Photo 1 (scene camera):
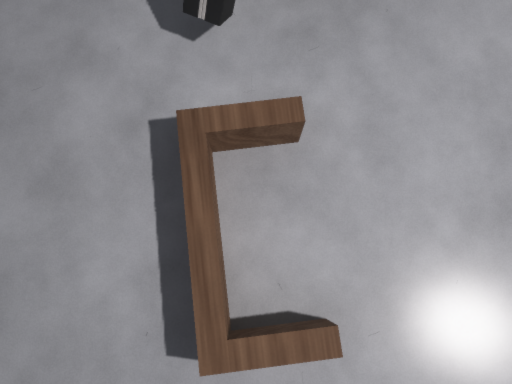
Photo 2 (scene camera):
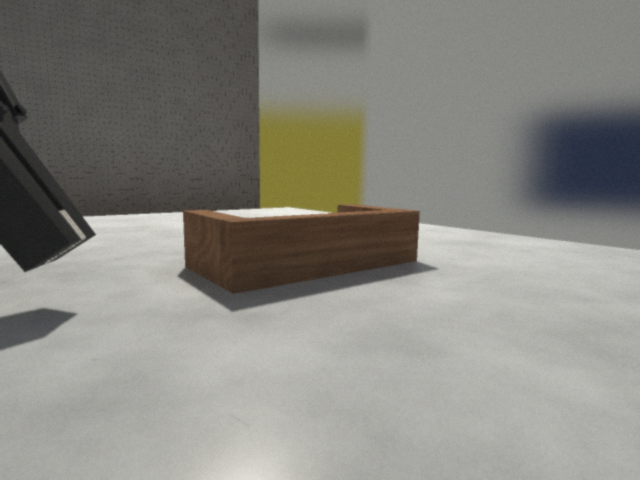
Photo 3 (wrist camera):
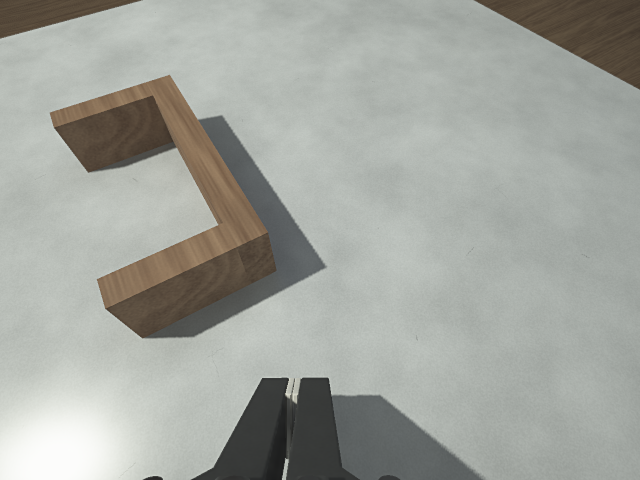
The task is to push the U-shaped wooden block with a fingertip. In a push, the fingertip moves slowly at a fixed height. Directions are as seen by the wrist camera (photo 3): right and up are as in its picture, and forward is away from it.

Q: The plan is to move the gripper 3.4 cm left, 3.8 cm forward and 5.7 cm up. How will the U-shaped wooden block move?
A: It slides along with almost no turn.

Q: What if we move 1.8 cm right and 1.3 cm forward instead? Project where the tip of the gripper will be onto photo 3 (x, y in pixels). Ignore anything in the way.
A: (343, 391)

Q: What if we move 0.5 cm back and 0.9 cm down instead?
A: (294, 440)

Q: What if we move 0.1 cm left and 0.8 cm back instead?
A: (291, 418)

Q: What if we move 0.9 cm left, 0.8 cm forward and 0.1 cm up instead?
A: (272, 393)

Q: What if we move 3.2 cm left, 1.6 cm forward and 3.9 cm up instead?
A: (216, 290)
